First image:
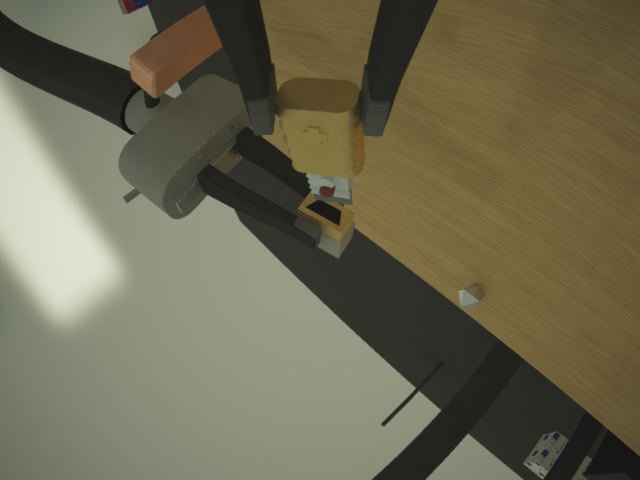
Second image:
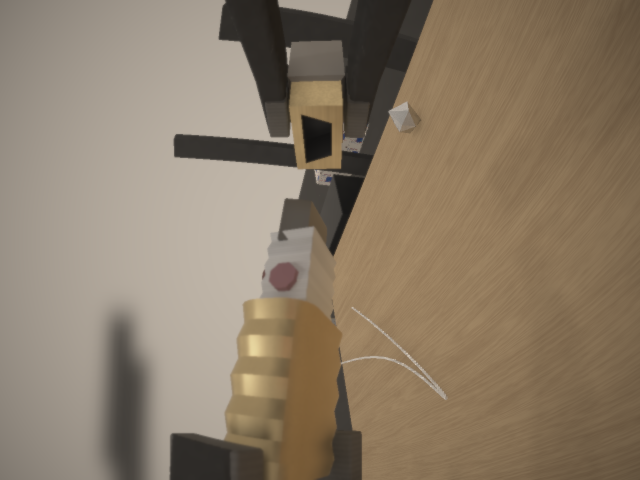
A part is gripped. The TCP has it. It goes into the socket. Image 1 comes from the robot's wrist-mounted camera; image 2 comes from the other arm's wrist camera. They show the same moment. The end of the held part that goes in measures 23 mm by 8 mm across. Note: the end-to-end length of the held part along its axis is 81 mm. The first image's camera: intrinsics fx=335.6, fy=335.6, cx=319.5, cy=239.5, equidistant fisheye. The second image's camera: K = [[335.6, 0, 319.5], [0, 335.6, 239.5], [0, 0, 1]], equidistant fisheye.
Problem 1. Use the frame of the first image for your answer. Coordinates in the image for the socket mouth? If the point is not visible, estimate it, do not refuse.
(326, 210)
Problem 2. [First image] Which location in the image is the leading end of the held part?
(335, 196)
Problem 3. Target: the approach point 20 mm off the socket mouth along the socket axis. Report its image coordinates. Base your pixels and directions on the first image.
(327, 195)
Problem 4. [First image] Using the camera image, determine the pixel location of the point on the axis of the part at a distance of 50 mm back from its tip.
(325, 143)
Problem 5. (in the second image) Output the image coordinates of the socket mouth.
(317, 140)
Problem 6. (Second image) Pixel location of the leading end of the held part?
(309, 216)
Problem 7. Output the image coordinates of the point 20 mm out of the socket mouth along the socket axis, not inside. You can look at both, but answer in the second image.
(317, 183)
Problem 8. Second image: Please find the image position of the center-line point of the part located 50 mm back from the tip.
(291, 361)
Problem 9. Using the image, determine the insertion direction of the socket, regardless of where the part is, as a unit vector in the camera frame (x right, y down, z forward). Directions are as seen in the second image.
[0.00, -0.89, 0.45]
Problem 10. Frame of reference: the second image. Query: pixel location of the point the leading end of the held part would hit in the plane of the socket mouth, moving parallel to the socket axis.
(310, 153)
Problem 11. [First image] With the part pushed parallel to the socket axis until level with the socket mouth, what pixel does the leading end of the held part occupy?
(332, 219)
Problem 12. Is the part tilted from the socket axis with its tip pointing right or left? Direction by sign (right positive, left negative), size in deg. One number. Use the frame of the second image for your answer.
4.8
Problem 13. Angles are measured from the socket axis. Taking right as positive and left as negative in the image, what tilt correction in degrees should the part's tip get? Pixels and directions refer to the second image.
-4.8°
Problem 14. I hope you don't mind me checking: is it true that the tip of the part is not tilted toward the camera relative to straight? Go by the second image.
Yes
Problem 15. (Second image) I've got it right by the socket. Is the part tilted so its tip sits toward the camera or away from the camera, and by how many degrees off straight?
Tip away from the camera, 6.3°
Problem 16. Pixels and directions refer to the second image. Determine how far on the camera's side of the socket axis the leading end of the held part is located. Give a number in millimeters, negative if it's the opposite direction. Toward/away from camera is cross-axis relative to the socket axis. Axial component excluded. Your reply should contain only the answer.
-7
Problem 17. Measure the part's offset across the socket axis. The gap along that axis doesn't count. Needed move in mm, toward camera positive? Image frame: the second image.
7 mm
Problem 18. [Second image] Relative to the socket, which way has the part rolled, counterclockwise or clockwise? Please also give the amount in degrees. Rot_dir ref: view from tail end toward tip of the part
Counterclockwise, 18.0 degrees
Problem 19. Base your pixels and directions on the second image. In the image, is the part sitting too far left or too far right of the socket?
Left
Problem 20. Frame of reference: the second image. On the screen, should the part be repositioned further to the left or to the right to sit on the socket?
It should be repositioned further to the right.
